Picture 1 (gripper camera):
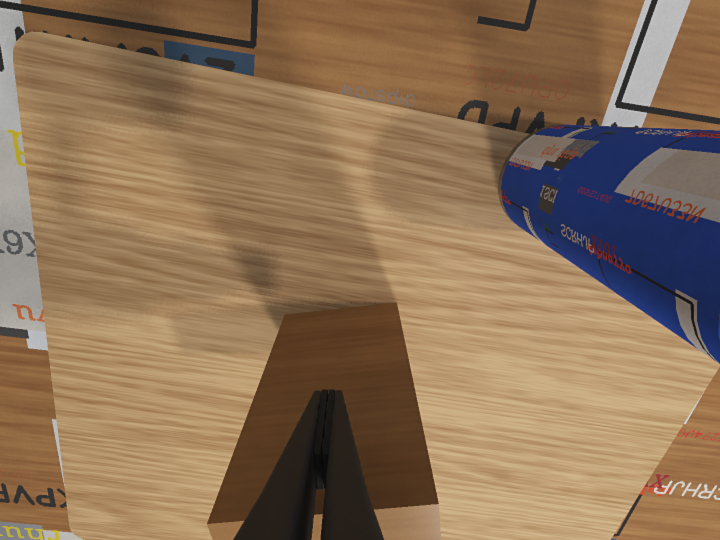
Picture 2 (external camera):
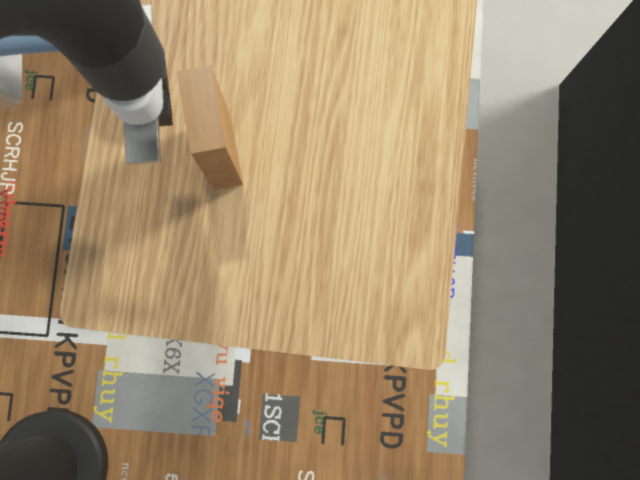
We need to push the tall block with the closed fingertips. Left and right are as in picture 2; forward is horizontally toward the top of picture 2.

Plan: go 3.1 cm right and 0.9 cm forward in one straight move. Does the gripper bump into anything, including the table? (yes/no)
yes
